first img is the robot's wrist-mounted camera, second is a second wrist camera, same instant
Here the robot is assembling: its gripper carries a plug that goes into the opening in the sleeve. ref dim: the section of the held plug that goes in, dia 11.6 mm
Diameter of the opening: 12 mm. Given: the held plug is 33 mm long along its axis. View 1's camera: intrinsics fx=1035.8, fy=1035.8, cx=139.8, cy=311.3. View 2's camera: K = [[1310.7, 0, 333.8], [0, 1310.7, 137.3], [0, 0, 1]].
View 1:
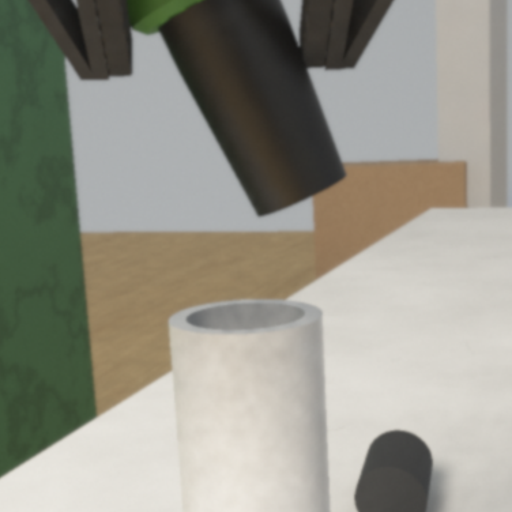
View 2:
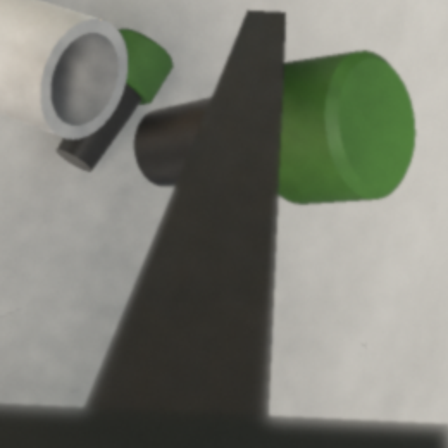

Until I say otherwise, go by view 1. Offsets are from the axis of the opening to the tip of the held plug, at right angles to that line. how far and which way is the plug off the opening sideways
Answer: 6.2 mm right

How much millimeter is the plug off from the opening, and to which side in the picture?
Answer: 6.2 mm to the right

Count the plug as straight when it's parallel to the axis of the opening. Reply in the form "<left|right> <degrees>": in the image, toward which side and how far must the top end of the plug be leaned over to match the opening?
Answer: right 22

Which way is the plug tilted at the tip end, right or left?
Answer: Right

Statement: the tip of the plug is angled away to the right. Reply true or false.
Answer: true

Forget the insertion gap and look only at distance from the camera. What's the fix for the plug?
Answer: Move it toward the camera.
